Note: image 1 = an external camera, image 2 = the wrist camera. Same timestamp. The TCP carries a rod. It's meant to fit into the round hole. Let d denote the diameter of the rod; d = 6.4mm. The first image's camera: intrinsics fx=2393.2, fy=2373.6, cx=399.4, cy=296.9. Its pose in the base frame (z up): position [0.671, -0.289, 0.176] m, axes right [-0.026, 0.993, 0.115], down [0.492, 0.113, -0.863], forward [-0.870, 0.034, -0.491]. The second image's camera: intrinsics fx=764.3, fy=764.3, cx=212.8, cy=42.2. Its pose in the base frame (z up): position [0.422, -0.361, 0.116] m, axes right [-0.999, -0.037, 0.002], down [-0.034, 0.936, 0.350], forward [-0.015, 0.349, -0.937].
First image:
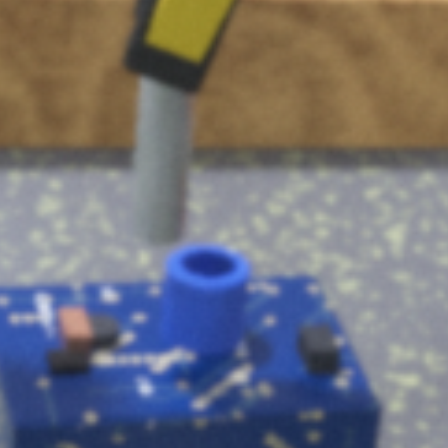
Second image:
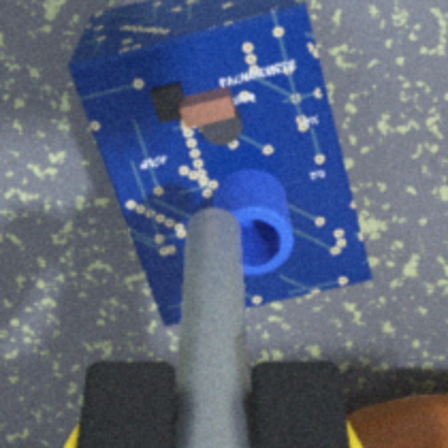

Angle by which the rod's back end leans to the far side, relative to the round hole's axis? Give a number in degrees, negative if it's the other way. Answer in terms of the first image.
-0.1

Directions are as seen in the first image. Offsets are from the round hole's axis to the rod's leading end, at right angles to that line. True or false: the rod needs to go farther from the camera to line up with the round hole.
True

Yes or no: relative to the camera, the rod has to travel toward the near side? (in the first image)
No
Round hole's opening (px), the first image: x=208, y=264
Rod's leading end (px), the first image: x=157, y=232
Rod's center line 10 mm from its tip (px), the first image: x=163, y=158
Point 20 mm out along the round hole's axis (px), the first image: x=221, y=118
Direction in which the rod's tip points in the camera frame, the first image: [-0.11, 0.86, 0.49]
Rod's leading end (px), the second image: x=213, y=231
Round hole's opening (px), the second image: x=253, y=243
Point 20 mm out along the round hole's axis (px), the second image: x=262, y=357
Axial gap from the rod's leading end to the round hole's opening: 6.6 mm
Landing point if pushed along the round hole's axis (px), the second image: x=213, y=201
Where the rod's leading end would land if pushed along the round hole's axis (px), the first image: x=154, y=279
